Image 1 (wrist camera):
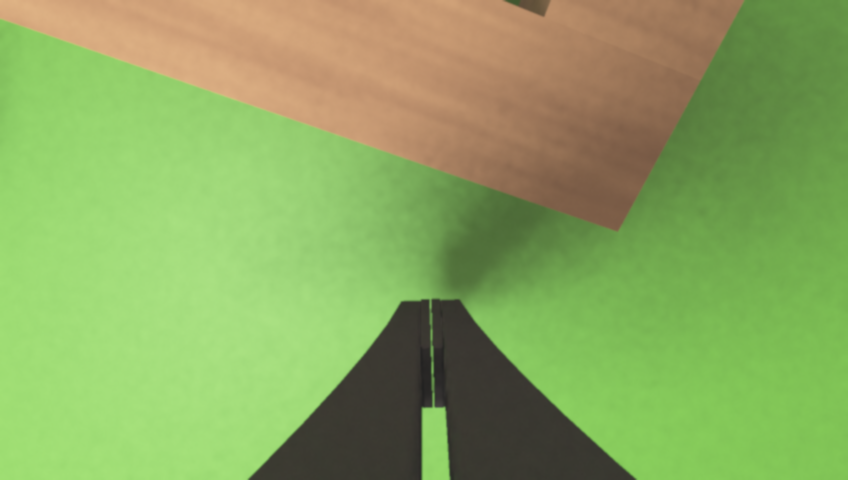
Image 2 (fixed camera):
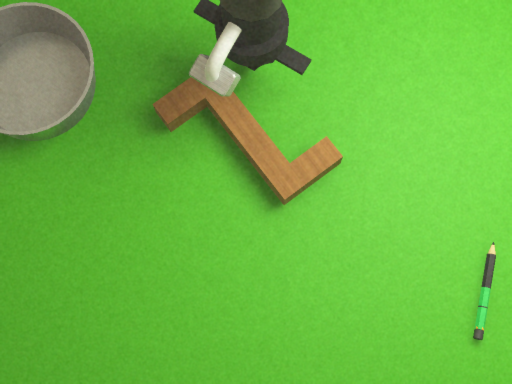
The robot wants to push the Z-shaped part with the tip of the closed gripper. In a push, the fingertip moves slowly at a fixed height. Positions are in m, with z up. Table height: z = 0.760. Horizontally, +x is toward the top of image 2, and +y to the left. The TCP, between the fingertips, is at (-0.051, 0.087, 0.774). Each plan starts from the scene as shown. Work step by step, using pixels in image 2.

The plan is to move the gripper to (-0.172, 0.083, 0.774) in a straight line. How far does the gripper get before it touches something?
Path of the gripper's tip: (252, 62) to (256, 170)
Height above the table: 0.014 m to 0.014 m
After 0.049 m, a finger hits the Z-shaped part at (241, 102).
Answer: About 0.049 m

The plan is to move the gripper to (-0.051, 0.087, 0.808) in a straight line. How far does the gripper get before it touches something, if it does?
Path of the gripper's tip: (252, 62) to (252, 50)
Height above the table: 0.014 m to 0.048 m
Nothing is in the way.
Answer: All the way

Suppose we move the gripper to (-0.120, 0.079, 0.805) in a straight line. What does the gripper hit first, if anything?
Path of the gripper's tip: (252, 62) to (260, 114)
Height above the table: 0.014 m to 0.045 m
Nothing is in the way.
Answer: Nothing

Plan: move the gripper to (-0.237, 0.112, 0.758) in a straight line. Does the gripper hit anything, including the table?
Path of the gripper's tip: (252, 62) to (228, 234)
Height above the table: 0.014 m to -0.002 m
After 0.040 m, a finger hits the Z-shaped part at (234, 93).
Answer: Yes

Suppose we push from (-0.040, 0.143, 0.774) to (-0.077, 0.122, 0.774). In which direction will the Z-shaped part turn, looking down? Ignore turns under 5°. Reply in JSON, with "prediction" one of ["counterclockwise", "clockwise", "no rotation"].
Center of mass: (247, 134)
Path: (201, 53) to (220, 85)
Looking along the push, its line passes 0.001 m left of the center of mass.
That leaves almost no lever to turn it.
Answer: {"prediction": "no rotation"}
